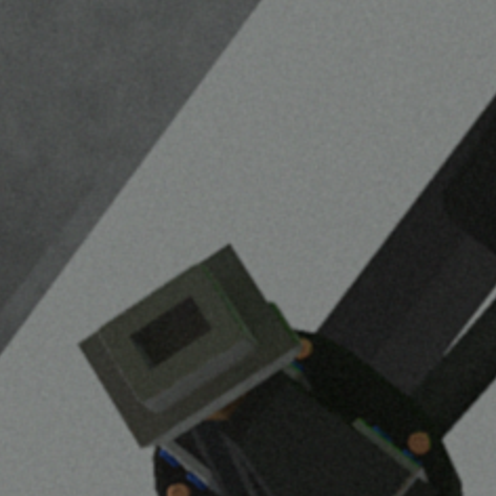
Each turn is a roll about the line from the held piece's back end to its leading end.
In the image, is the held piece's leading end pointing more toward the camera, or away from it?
toward
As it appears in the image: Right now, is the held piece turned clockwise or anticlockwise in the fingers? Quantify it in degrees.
18.3° clockwise
